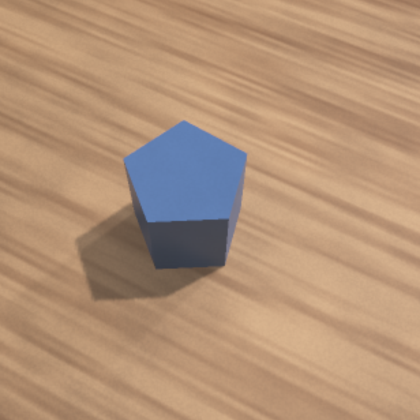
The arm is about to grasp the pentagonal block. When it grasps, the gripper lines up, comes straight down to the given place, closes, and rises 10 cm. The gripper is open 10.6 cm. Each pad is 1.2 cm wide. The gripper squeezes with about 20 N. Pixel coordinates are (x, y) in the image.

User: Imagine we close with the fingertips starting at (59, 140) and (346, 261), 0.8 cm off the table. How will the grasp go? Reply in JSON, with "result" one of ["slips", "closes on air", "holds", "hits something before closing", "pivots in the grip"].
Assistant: {"result": "holds"}
